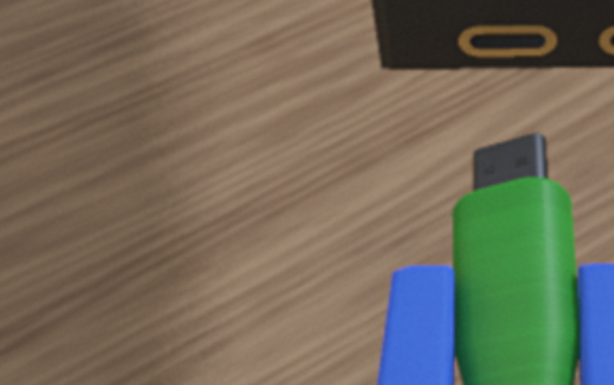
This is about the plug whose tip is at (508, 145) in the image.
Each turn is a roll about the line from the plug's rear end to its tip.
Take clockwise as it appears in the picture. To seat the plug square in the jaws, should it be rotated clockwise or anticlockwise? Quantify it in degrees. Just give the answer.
23° clockwise
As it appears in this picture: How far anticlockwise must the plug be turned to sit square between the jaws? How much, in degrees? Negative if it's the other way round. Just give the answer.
-23
